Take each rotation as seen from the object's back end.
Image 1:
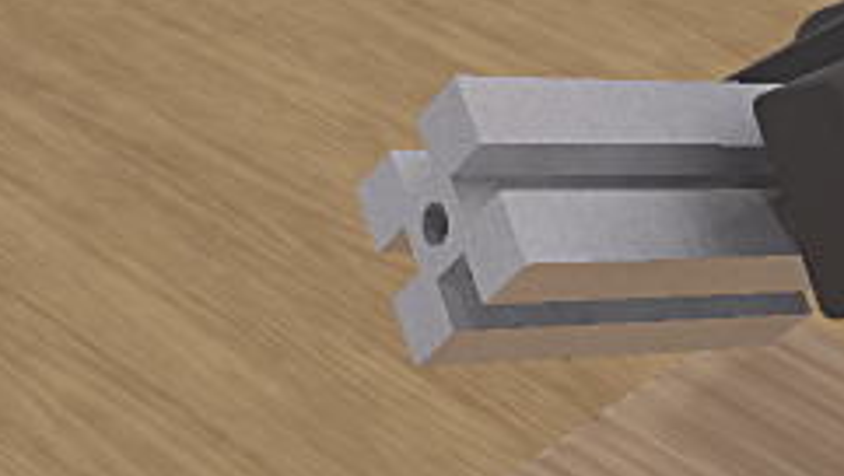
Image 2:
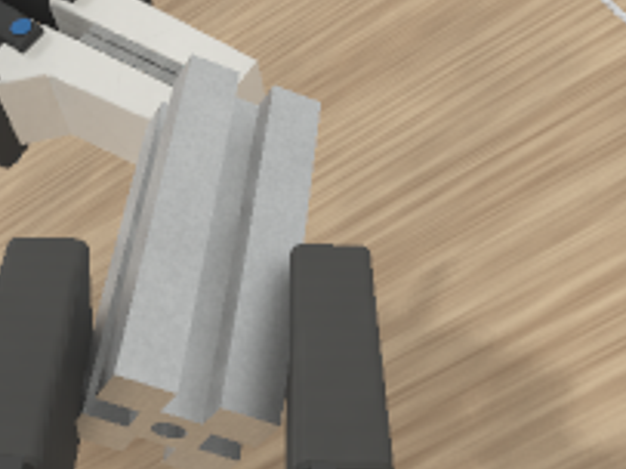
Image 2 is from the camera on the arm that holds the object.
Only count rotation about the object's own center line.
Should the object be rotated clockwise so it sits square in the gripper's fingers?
no
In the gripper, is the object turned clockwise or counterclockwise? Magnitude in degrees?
clockwise, 21°
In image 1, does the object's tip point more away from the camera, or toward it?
toward
